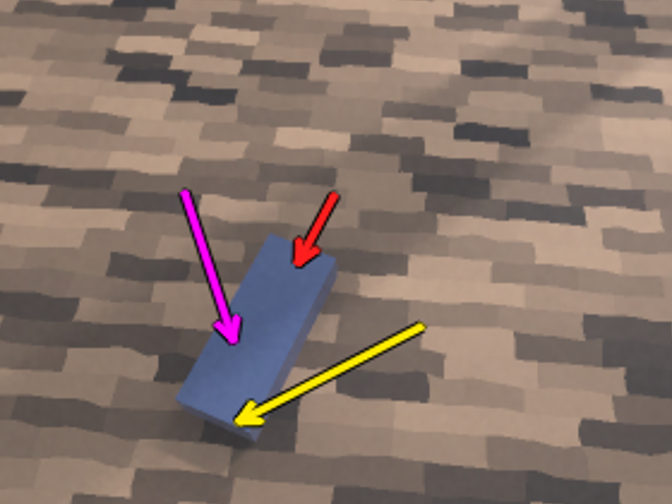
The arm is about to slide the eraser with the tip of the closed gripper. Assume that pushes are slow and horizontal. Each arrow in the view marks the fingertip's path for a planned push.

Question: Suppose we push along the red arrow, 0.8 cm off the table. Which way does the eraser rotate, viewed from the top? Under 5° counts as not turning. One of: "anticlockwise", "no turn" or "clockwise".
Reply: no turn
